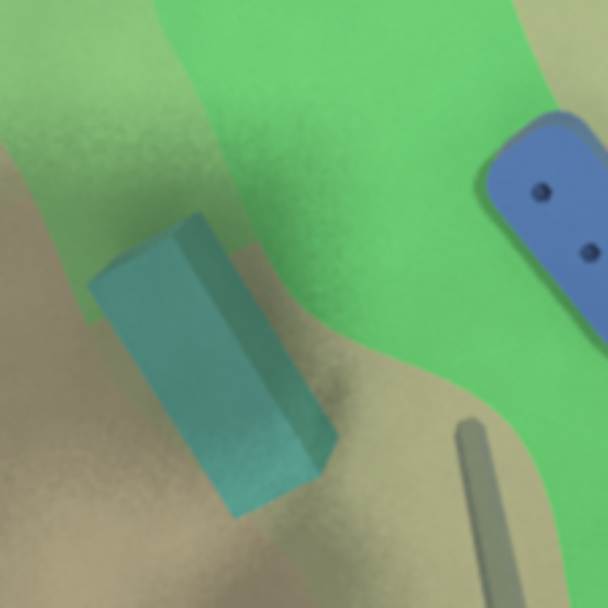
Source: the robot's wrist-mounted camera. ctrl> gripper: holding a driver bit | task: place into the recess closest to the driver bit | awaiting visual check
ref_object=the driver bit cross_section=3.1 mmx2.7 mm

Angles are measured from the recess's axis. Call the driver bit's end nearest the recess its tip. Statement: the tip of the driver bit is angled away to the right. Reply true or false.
false

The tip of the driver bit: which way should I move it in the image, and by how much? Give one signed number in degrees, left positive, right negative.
-14°
